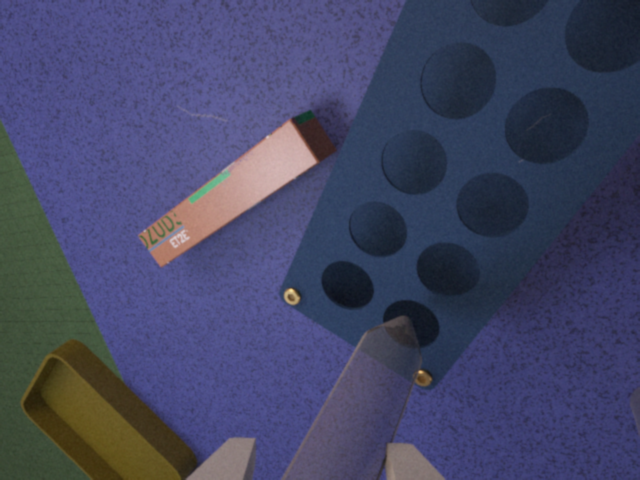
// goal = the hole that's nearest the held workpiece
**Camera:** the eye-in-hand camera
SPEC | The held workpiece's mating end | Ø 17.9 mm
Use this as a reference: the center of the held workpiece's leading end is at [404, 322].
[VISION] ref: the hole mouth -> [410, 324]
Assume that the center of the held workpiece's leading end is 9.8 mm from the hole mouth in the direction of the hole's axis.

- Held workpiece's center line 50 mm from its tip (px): [348, 444]
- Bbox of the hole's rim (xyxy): [383, 299, 439, 348]
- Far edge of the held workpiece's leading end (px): [402, 327]
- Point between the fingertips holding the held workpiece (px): [320, 450]
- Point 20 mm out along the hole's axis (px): [394, 361]
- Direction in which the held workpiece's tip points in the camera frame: [0.40, -0.40, 0.82]
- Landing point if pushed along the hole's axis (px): [412, 305]
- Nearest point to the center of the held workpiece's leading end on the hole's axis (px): [403, 341]

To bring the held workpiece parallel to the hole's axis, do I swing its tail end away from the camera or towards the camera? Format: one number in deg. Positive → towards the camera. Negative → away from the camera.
0

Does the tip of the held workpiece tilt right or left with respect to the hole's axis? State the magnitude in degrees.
0°

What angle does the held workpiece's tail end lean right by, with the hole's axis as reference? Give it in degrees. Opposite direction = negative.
0

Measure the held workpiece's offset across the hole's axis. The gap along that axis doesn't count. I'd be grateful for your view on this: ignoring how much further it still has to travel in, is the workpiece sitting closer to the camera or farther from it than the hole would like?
closer
